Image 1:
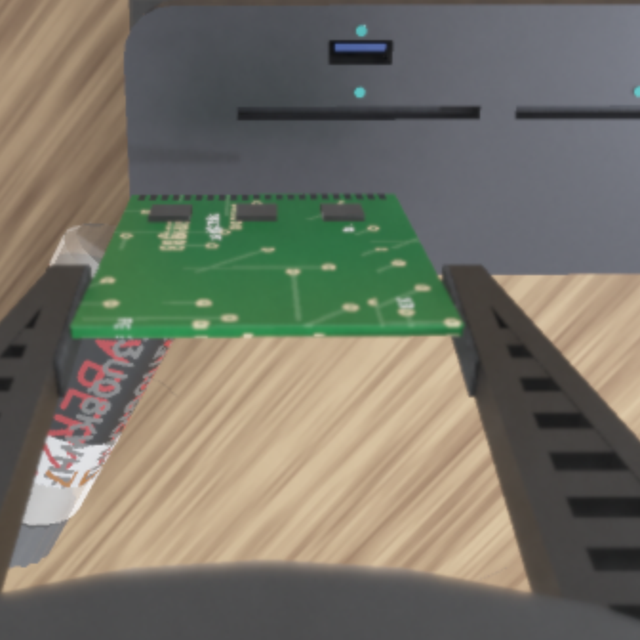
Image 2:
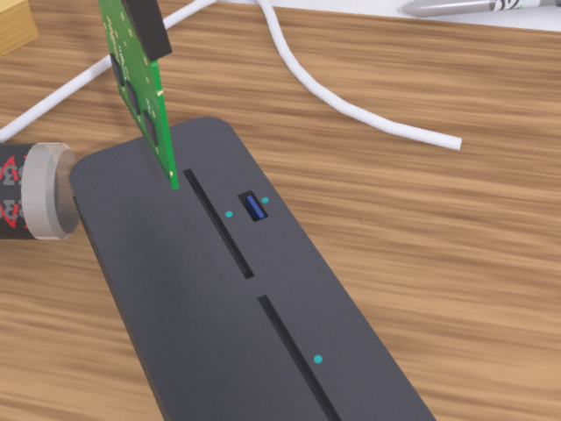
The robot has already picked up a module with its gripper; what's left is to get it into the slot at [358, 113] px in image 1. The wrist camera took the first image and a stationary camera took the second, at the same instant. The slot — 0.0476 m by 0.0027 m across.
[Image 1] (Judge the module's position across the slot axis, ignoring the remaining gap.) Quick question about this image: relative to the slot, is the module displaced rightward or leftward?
It's displaced leftward.
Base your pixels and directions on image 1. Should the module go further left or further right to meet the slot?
right
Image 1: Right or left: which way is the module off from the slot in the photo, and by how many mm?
Left, 19 mm
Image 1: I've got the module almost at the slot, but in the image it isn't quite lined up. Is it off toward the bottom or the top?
bottom
